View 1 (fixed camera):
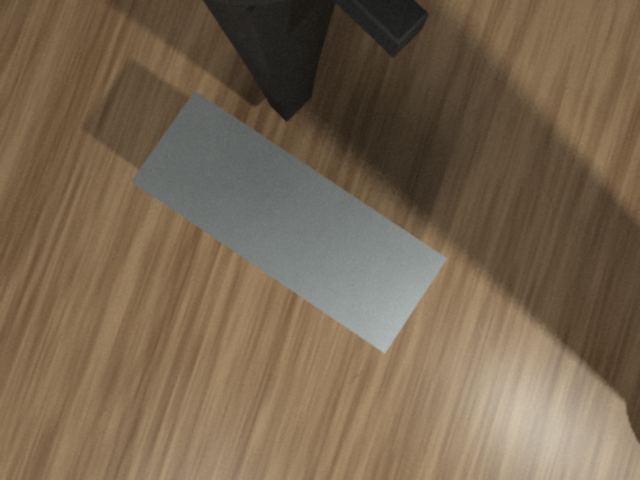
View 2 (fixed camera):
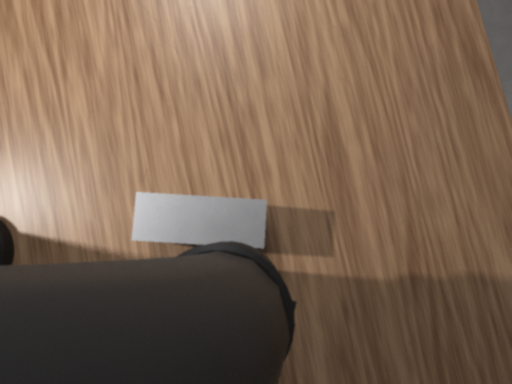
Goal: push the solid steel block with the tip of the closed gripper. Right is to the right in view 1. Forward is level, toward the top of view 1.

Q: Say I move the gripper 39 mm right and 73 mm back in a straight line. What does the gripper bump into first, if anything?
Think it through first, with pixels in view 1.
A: Path of the gripper's tip: (291, 103) to (370, 248)
Height above the table: 24 mm to 24 mm
After 34 mm, a finger hits the solid steel block at (318, 173).
Answer: The solid steel block
